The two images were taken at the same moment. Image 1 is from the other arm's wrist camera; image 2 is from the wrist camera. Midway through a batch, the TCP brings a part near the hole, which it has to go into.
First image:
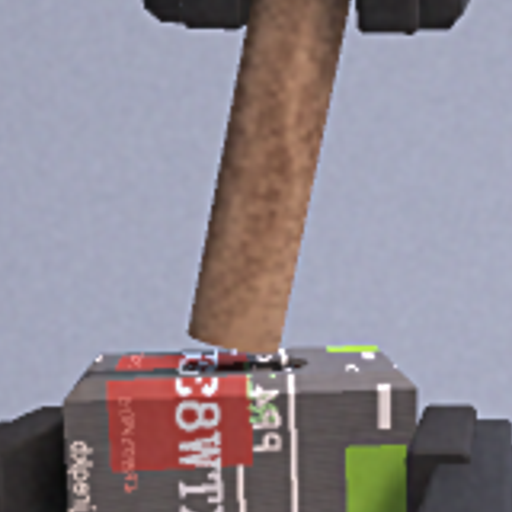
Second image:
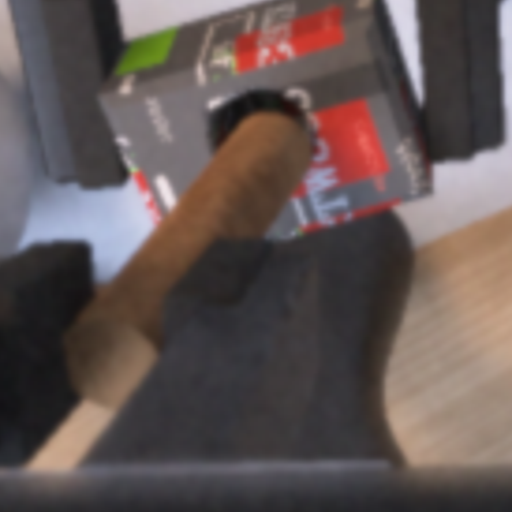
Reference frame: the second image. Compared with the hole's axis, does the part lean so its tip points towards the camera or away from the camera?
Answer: Towards
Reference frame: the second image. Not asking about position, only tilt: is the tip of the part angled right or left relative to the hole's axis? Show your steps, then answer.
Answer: Tip at [273, 151]
50 mm back along its center line: [124, 347]
If it were straight, that would be at [238, 349]
The difference has a component of 112.9 px left
At about 10.04 px/mm, that's 112.9 / 10.04 = 11.2 mm
Its tail end leans asin(11.2 / 50) = 13° that way, so its tip points right
=> Right
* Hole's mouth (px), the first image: [245, 364]
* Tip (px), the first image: [233, 342]
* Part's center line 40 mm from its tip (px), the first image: [300, 3]
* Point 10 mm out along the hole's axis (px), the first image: [242, 280]
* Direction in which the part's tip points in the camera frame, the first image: [-0.23, 0.96, 0.17]
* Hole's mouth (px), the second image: [262, 137]
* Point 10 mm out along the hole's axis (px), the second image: [256, 168]
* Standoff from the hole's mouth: 2.6 mm
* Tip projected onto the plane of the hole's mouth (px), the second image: [274, 143]
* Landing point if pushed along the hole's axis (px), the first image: [234, 363]
